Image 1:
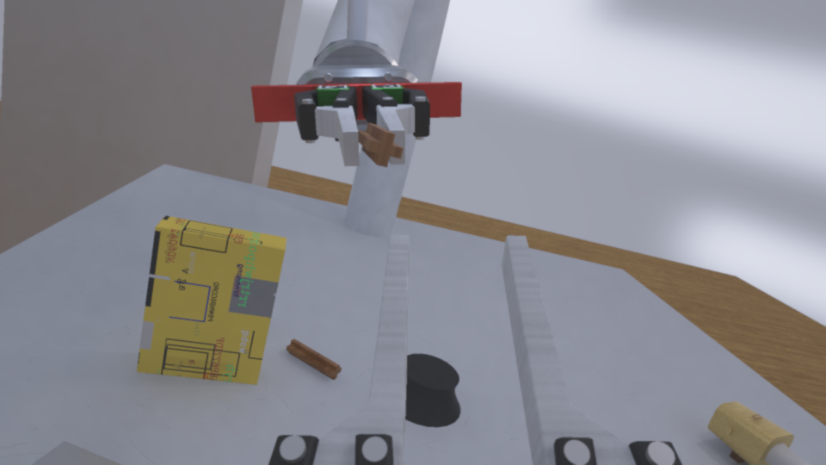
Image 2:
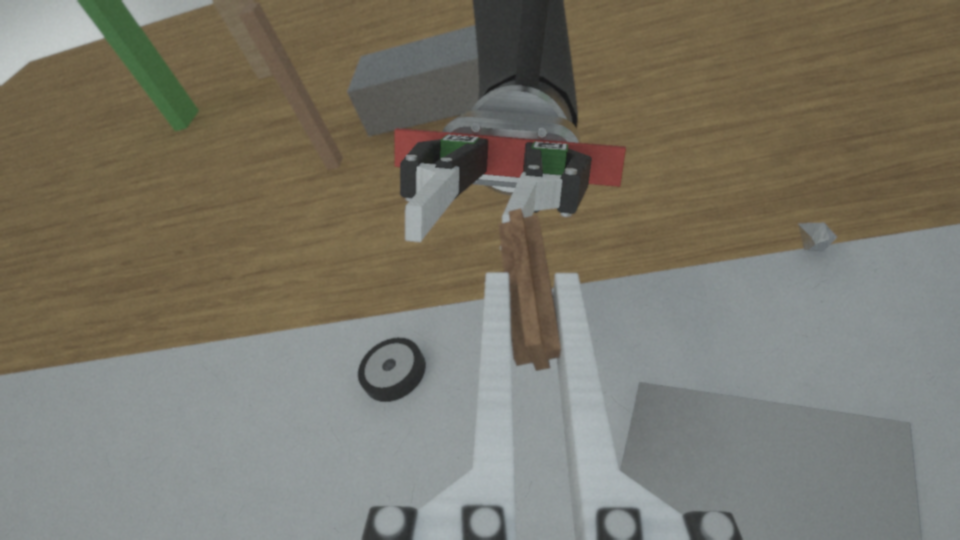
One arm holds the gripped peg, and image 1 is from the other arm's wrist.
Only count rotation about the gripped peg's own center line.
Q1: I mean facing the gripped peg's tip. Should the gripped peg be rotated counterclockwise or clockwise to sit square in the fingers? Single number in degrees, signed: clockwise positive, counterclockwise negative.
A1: -16
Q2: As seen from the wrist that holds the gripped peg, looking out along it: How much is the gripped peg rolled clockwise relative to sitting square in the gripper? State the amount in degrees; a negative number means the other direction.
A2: -16
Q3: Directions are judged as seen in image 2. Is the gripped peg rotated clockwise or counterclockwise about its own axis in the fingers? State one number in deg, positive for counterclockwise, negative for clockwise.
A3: +16
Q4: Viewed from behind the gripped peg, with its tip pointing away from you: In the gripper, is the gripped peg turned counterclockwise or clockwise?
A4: Counterclockwise
